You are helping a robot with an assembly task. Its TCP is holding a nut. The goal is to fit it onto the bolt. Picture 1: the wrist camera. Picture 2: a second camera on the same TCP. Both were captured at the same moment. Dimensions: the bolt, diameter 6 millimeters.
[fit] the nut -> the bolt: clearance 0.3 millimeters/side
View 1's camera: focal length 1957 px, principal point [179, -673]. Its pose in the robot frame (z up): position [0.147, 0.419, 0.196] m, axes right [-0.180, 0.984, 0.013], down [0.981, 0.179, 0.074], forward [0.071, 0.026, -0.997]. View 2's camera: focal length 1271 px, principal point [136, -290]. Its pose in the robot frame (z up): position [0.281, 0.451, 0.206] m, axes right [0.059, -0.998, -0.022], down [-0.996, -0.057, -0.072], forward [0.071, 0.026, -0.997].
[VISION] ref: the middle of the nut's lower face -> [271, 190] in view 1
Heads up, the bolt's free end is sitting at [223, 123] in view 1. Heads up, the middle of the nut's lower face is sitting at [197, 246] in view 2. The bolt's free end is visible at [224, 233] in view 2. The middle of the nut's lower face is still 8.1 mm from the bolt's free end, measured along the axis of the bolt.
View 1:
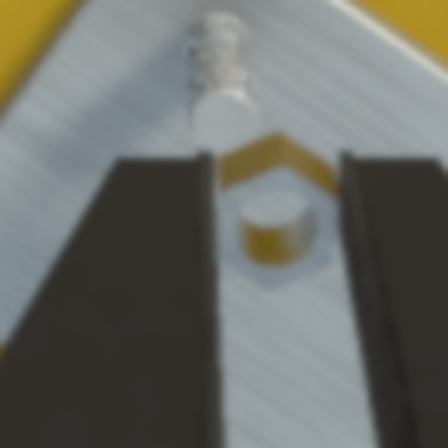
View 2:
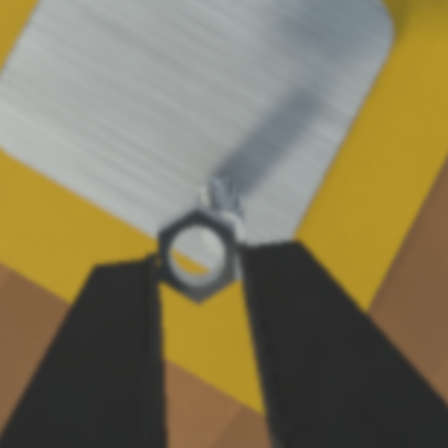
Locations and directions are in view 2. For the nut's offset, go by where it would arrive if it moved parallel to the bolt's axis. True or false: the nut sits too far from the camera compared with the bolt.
False

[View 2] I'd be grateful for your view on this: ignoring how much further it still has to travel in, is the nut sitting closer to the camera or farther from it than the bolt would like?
closer

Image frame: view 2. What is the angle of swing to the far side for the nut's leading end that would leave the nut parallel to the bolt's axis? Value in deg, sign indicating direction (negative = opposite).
-6

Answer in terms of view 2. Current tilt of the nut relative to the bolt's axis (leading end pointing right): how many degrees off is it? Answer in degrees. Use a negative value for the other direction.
1

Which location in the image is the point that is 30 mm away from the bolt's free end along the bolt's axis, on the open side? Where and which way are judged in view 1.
[239, 329]

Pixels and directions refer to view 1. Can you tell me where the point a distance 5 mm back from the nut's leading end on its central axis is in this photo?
[276, 228]

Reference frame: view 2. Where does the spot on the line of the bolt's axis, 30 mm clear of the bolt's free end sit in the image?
[237, 327]

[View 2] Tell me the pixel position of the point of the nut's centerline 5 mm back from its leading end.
[197, 256]

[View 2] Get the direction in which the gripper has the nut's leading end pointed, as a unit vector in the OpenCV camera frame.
[0.05, 0.17, 0.98]

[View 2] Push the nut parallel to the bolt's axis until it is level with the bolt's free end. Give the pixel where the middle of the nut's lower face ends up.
[195, 224]

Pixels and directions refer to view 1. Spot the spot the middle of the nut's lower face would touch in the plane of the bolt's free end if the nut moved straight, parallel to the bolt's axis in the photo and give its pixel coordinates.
[265, 141]
